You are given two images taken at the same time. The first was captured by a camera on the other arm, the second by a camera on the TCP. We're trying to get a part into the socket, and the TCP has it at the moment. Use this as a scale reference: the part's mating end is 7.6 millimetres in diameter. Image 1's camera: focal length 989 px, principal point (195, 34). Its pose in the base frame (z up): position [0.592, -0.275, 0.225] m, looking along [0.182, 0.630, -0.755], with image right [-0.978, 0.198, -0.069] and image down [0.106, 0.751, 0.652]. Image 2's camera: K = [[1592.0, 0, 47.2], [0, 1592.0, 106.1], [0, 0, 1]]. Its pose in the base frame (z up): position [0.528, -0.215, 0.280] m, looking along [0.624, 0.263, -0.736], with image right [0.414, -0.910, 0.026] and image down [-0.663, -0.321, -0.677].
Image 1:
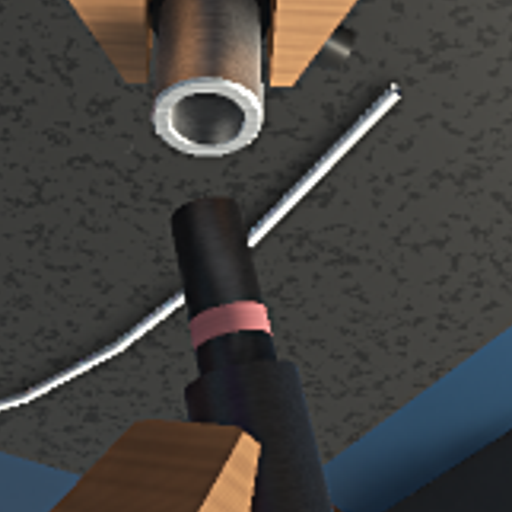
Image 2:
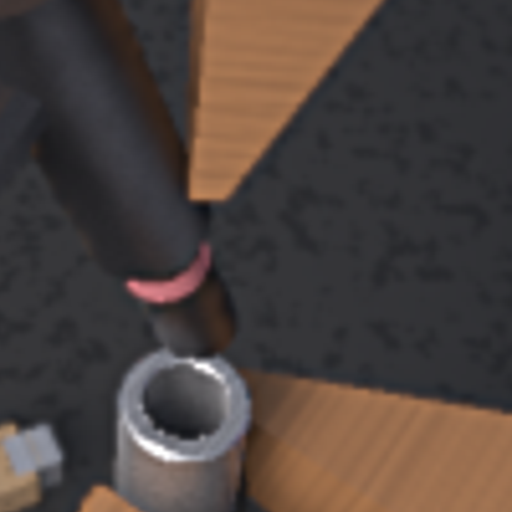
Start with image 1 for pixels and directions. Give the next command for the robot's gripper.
Tilt the part's back end 13° to the left and 14° nearer to the camera, pivoting on its tip. Then push it straight in.
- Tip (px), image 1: (204, 212)
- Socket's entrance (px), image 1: (206, 120)
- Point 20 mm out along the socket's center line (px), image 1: (202, 264)
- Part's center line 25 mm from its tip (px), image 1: (258, 462)
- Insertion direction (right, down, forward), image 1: [0.03, -0.66, 0.75]
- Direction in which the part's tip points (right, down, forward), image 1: [-0.19, -0.80, 0.57]
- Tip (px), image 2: (199, 326)
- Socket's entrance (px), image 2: (185, 400)
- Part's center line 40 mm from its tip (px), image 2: (64, 60)
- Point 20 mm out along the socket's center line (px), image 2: (200, 284)
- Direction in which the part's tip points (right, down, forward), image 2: [0.32, 0.59, 0.74]
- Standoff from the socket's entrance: 14 mm
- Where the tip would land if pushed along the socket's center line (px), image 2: (189, 403)
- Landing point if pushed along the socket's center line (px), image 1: (207, 117)
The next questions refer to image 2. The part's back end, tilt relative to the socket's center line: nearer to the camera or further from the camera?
Nearer
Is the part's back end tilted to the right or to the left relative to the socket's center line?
Left
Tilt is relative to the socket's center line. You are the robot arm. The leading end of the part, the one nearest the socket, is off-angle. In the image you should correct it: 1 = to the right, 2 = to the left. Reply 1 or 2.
2
